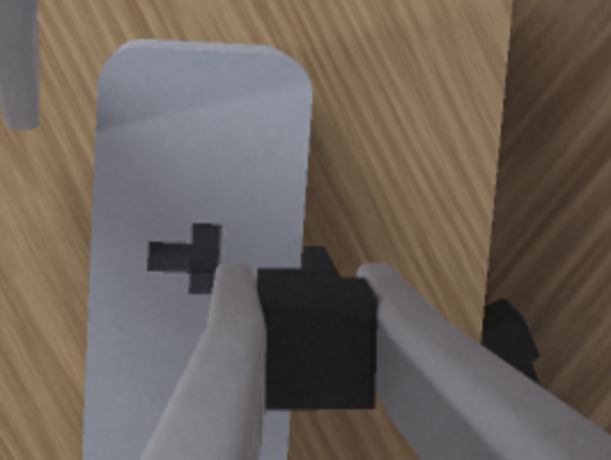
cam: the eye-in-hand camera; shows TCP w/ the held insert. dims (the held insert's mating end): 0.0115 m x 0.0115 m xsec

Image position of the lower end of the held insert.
x=290, y=278

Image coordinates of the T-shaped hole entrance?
x=184, y=258

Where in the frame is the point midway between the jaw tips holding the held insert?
x=304, y=309

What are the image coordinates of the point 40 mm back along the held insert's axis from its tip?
x=318, y=352

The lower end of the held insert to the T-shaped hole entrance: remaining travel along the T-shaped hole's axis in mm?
Hard to tell from nearly end-on: about 0 to 16 mm. A look from the side would settle it.

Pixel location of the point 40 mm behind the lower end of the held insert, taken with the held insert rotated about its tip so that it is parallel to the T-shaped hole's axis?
x=318, y=352

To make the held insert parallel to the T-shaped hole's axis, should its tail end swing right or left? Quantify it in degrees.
0°

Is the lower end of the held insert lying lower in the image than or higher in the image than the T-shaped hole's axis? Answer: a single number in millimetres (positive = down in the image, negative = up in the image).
1.9

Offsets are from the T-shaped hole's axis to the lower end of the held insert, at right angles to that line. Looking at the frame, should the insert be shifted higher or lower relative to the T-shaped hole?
Higher
